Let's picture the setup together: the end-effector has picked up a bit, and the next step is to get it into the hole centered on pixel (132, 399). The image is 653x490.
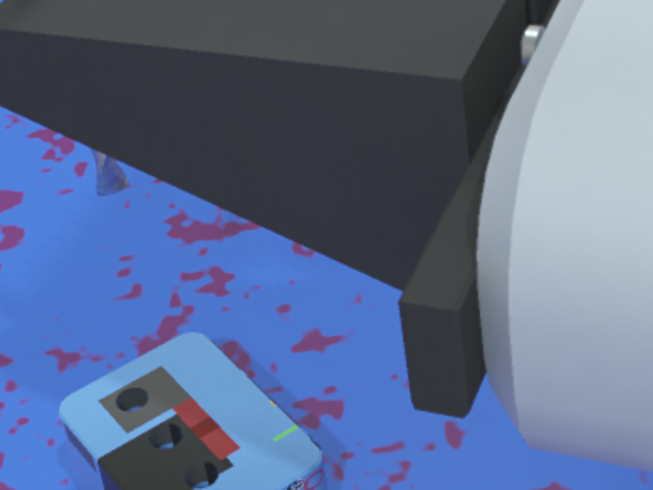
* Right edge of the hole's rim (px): (148, 395)
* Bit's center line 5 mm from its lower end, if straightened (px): (107, 161)
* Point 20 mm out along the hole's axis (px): (109, 303)
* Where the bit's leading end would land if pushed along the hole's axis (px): (158, 393)
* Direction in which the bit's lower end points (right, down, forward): [0.22, 0.82, 0.53]
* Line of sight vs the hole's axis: 47°

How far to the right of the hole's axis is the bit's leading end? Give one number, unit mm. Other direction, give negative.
4

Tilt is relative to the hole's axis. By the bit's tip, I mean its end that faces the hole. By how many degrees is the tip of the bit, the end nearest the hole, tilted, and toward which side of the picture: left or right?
6° to the right

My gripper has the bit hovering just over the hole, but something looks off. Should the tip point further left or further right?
Further left.
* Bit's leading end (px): (113, 189)
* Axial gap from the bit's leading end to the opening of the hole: 40 mm
